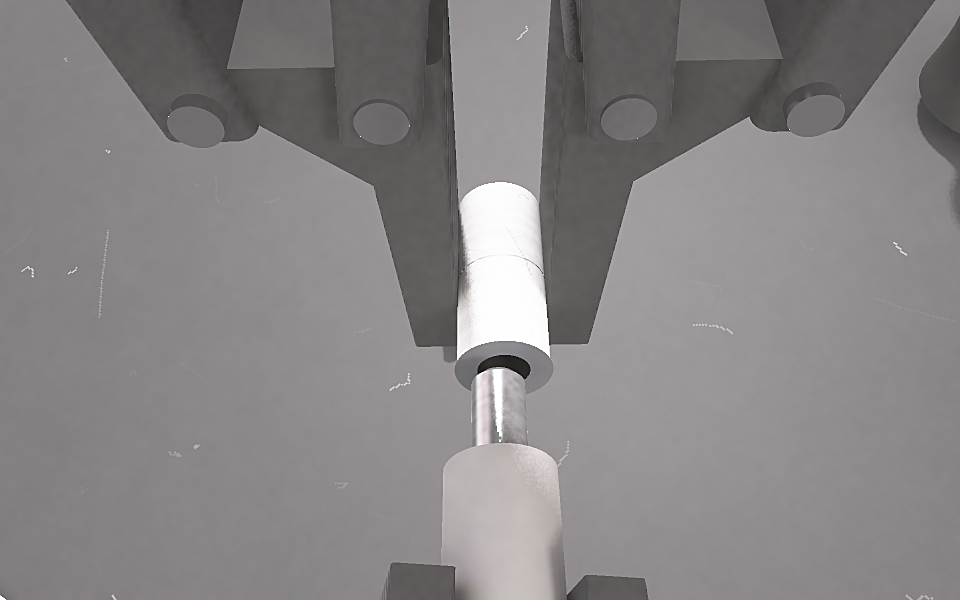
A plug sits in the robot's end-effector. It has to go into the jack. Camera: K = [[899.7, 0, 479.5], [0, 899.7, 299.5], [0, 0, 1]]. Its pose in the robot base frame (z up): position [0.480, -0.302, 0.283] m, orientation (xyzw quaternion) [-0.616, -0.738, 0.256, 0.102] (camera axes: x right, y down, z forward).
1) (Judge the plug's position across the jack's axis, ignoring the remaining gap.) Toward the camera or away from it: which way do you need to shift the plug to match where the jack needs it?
Away
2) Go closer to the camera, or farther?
Farther.
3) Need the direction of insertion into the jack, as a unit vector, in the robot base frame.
[-0.96, -0.25, -0.15]
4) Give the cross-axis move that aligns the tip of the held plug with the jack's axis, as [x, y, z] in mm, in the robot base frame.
[0.1, 0.5, -1.6]
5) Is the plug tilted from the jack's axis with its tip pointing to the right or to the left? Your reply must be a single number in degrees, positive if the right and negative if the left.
0
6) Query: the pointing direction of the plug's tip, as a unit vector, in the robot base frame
[-0.96, -0.25, -0.15]
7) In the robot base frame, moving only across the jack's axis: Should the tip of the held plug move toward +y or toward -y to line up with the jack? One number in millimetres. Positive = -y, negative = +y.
-0.5
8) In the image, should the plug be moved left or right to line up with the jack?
Right
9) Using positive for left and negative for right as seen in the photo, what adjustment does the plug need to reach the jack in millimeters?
-0.6 mm
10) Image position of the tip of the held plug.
(498, 377)
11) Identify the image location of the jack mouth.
(503, 370)
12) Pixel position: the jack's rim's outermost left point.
(477, 370)
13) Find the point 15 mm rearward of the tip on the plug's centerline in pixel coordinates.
(501, 510)
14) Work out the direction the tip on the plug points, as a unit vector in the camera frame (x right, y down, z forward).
[-0.01, -0.77, 0.64]
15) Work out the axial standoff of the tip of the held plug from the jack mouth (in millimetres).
2.0 mm
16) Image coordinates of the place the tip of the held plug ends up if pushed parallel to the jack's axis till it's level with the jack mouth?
(497, 361)
